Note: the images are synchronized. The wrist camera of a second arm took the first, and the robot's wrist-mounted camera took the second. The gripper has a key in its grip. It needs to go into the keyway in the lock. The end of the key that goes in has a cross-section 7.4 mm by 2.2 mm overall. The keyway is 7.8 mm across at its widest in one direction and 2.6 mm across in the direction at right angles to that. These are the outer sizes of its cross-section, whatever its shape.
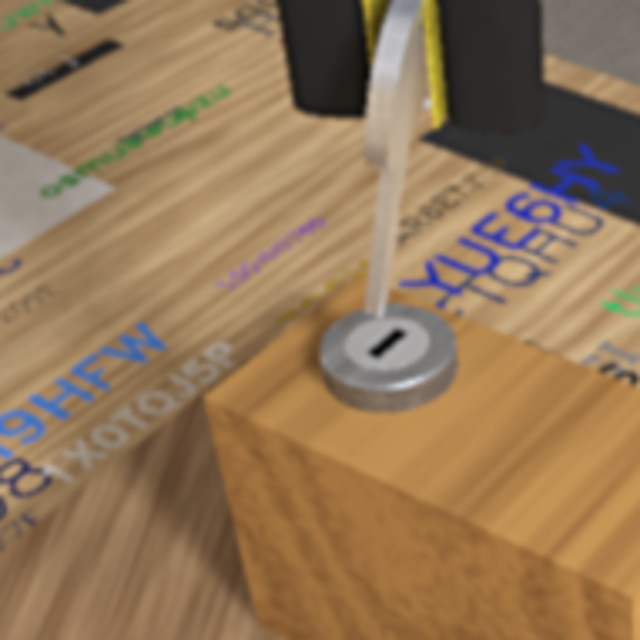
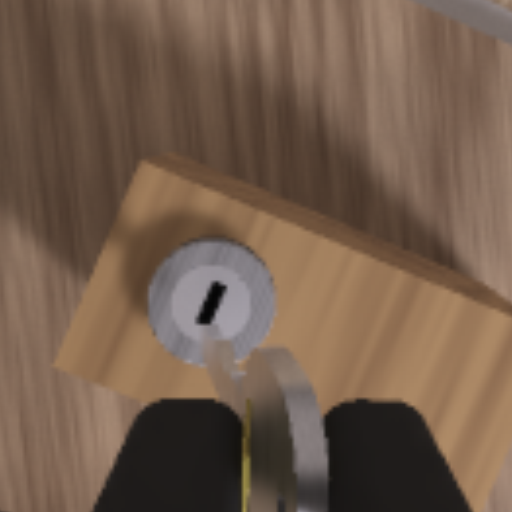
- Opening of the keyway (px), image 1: (387, 343)
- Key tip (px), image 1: (376, 309)
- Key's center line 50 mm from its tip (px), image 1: (410, 39)
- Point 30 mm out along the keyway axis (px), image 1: (366, 178)
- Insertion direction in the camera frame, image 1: [0.02, 0.71, 0.70]
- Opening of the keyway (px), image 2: (211, 304)
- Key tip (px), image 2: (207, 331)
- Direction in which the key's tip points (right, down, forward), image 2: [-0.29, -0.16, 0.94]
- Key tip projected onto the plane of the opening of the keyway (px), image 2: (210, 319)
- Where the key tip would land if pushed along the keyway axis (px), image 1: (382, 353)

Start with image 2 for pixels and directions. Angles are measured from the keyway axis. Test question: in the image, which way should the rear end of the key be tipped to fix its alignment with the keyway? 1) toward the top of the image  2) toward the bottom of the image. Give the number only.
1

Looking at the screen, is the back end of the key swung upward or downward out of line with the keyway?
downward

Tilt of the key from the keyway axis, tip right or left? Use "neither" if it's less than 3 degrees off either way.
Left

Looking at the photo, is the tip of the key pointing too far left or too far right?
It's pointing too far left.

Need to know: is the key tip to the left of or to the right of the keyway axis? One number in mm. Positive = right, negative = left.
-0.1

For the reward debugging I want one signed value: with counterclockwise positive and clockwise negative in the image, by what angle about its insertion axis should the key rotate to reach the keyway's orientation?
-22°

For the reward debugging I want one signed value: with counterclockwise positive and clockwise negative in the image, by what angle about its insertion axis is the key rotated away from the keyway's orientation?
22°

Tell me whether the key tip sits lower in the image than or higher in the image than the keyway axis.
Lower
